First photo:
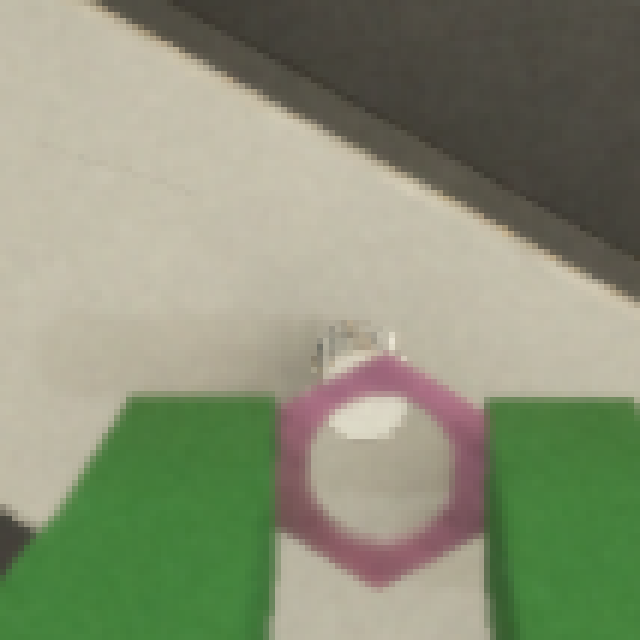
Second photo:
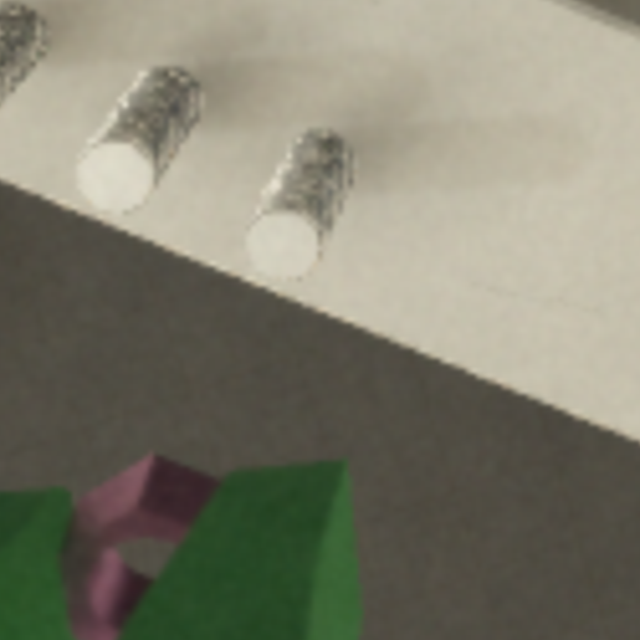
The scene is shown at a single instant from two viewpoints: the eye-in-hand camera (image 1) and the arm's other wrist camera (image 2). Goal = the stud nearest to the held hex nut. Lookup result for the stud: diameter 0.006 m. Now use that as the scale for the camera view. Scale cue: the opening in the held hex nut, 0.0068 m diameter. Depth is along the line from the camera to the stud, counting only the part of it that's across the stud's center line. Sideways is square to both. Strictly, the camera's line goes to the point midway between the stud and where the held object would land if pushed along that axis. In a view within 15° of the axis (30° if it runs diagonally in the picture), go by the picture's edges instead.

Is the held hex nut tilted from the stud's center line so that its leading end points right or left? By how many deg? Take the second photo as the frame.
Left, 5 degrees

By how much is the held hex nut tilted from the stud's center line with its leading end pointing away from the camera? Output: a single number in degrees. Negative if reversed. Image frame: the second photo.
-5

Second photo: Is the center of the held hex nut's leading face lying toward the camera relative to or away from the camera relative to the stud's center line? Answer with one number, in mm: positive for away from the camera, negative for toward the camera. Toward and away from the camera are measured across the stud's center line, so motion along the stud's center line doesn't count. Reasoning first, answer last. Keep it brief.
Leading end at [167, 530], stud at [282, 245]
Gap along the axis ≈ 35.0 mm
Pushed straight on, it lands at [284, 270]
Its miss has a component of 21.1 px away from the camera
Scale that way ≈ 12.65 px/mm
Offset = 21.1 / 12.65 = 1.7 mm
=> 1.7
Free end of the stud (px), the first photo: [363, 396]
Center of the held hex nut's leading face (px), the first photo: [381, 464]
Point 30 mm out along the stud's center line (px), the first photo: [377, 484]
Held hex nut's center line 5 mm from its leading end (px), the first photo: [381, 470]
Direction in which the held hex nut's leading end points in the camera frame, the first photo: [0.01, 0.02, 1.00]
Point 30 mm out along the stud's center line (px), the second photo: [184, 456]
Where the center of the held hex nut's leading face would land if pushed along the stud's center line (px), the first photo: [364, 365]
